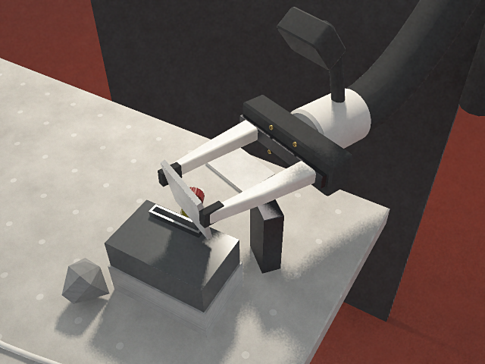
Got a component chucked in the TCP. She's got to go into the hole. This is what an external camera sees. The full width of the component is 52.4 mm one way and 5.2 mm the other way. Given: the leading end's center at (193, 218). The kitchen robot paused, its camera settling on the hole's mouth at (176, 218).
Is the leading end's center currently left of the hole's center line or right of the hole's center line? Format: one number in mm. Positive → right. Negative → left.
16.3

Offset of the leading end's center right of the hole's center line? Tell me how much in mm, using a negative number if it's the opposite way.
16.3

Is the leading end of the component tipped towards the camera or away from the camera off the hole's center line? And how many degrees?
Away, 19.0°

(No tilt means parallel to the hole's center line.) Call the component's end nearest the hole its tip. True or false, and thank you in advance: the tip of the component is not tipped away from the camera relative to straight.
False

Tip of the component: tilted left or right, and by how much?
Right by 6.1°

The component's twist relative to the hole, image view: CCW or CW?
CW

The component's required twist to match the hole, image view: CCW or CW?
CCW

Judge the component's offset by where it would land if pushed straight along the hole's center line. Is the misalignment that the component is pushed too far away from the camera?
No
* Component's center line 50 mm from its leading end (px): (185, 196)
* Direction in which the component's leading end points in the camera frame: [0.06, 0.45, 0.89]
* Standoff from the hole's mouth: 6.8 mm
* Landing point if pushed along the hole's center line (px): (194, 223)
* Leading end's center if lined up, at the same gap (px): (175, 213)
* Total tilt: 19.9°
